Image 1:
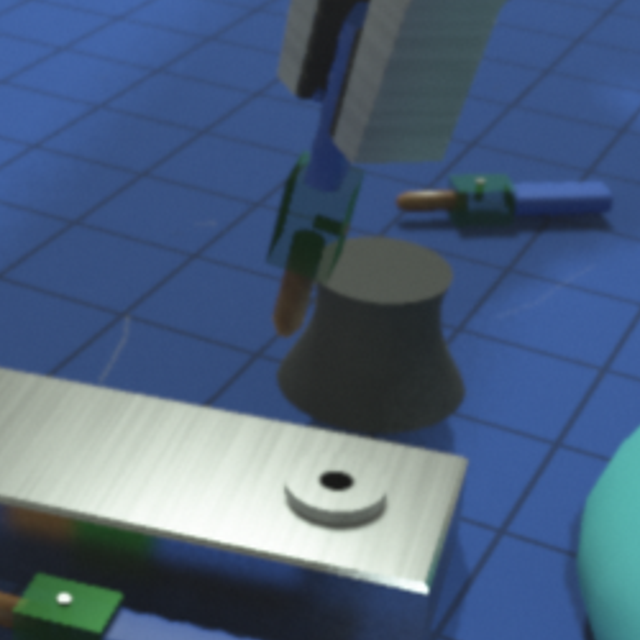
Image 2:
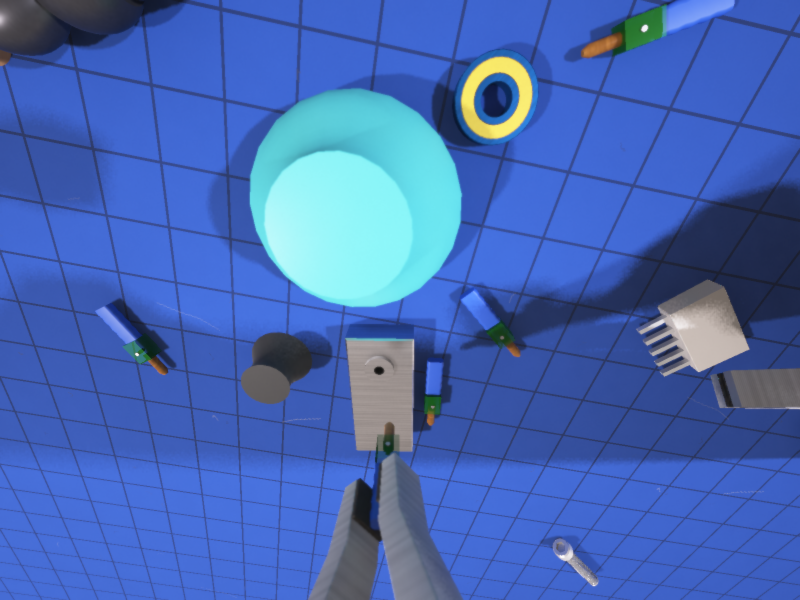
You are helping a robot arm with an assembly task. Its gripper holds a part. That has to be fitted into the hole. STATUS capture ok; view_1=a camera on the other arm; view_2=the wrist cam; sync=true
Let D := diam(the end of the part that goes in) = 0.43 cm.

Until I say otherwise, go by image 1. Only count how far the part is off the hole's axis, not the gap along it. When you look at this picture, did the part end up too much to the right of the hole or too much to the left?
left
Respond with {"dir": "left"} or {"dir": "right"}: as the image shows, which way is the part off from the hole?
{"dir": "left"}
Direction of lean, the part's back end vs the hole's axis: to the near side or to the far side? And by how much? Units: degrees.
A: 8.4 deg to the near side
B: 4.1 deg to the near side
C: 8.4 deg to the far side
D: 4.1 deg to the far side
B
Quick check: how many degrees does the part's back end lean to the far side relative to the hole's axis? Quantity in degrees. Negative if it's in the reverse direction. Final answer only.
-4.1
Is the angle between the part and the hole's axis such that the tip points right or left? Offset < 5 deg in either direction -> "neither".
left
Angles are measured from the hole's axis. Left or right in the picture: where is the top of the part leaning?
Right
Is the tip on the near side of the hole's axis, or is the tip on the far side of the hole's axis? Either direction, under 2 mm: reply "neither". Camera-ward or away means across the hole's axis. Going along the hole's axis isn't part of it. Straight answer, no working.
near side
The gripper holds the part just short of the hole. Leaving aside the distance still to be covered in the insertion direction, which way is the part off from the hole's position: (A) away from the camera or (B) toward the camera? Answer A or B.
B
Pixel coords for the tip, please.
(284,332)
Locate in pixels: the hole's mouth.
(336,480)
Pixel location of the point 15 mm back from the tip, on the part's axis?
(309,238)
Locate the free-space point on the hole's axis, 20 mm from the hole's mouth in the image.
(347,361)
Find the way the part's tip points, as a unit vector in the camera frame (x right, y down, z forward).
[-0.20, 0.81, 0.56]
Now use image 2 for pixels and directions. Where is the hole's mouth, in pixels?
(379,370)
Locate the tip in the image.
(389,423)
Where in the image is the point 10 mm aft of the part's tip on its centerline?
(388,439)
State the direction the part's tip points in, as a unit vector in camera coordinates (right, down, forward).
[0.00, -0.27, 0.96]
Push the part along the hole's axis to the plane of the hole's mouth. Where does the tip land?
(392,382)
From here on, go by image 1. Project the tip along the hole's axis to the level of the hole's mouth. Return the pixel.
(273,496)
